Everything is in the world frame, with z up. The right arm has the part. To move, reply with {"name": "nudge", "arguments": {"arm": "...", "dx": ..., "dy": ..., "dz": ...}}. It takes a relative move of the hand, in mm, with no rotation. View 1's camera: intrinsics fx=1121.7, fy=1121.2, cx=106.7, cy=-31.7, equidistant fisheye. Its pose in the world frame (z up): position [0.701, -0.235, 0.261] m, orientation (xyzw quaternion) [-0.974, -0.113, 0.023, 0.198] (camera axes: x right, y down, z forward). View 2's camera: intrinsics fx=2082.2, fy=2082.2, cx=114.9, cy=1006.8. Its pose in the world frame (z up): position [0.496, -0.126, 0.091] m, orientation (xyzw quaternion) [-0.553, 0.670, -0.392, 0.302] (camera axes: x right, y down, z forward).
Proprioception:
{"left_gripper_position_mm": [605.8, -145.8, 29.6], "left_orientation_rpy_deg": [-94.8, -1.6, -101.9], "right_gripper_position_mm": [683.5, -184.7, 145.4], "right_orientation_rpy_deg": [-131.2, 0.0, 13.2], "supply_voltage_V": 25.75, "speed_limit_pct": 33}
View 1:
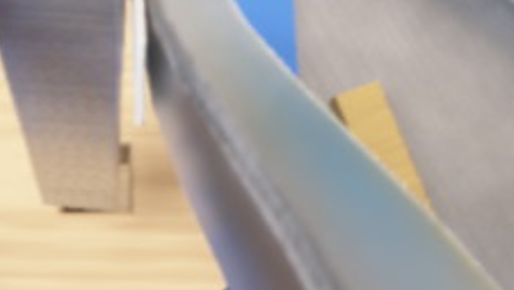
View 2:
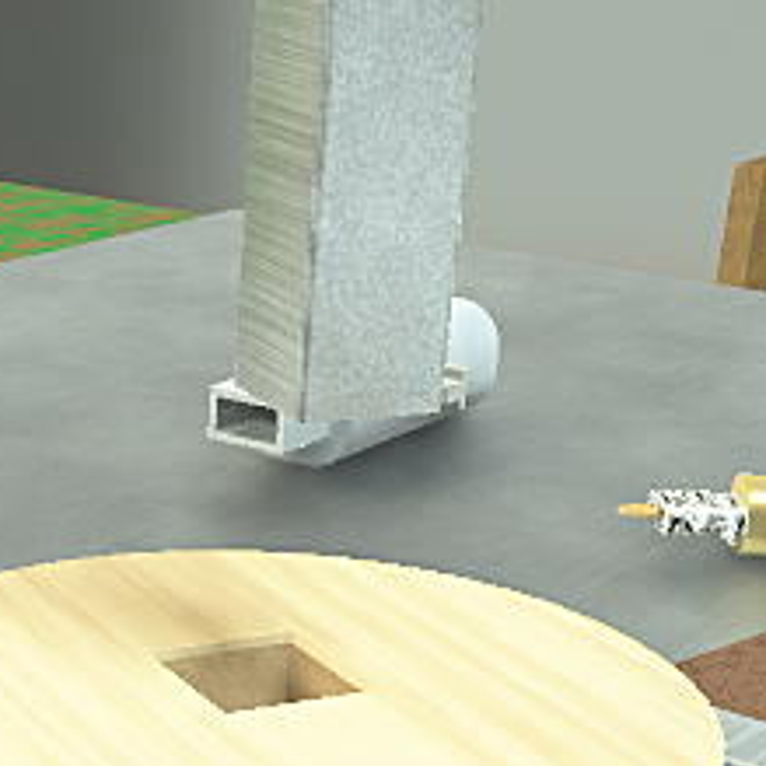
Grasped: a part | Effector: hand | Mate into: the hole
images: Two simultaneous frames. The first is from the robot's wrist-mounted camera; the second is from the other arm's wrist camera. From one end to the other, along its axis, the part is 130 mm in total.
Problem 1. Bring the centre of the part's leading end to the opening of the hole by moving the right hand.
{"name": "nudge", "arguments": {"arm": "right", "dx": 1.6, "dy": 5.0, "dz": -27.6}}

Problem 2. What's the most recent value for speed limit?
33%
